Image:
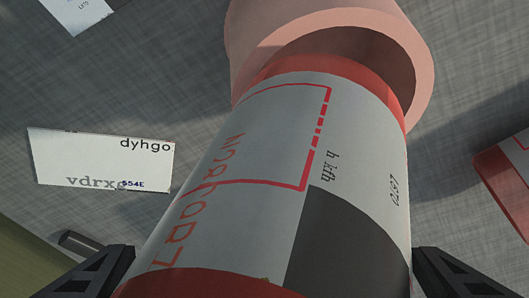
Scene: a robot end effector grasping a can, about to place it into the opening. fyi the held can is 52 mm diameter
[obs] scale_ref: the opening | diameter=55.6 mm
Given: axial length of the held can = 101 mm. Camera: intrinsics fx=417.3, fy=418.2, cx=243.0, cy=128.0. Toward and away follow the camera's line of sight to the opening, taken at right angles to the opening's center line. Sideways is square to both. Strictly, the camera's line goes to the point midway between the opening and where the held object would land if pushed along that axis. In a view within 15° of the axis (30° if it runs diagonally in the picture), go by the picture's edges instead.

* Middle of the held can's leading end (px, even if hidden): x=317, y=127
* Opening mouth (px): x=331, y=101
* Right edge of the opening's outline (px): x=415, y=76
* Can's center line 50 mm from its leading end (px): x=285, y=243
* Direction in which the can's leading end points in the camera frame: [0.29, -0.51, 0.81]
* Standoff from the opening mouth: 10 mm
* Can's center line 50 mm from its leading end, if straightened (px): x=357, y=271
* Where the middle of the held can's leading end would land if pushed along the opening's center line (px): x=312, y=107
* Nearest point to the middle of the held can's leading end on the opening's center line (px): x=338, y=122
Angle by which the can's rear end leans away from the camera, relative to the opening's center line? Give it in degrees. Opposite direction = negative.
-15
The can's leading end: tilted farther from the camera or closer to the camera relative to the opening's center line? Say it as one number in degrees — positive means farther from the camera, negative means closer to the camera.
15
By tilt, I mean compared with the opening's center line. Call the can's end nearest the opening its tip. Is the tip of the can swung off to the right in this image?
Yes.
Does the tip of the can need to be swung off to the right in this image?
No.
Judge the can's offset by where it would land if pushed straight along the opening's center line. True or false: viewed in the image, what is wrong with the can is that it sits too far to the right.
False
